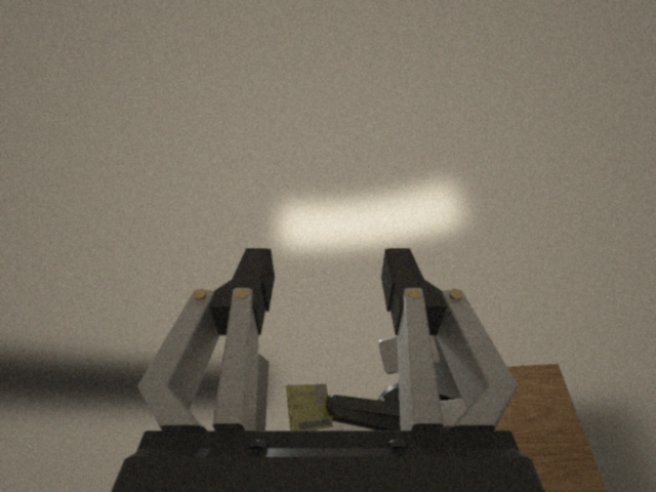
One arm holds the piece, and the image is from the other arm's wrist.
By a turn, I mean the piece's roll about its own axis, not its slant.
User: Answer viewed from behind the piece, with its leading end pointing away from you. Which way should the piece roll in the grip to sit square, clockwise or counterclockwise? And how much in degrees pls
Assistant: Counterclockwise, 3.5 deg
